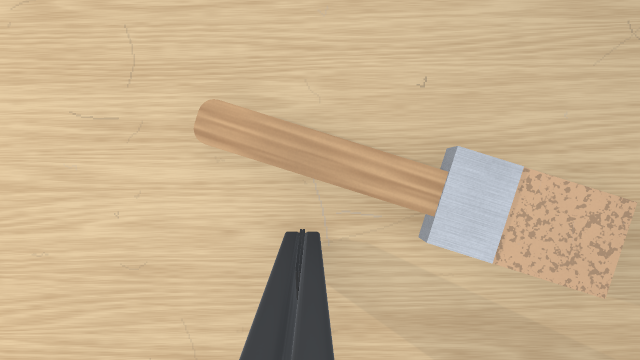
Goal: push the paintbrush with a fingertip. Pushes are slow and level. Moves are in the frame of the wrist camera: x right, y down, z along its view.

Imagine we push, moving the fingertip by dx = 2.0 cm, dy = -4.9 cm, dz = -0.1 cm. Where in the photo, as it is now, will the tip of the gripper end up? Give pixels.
(351, 123)

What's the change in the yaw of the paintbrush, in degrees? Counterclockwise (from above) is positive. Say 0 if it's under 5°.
-22

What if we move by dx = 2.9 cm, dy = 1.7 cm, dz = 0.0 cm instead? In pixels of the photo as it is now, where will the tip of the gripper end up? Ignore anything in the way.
(374, 287)

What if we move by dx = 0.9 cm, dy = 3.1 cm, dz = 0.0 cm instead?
(325, 320)
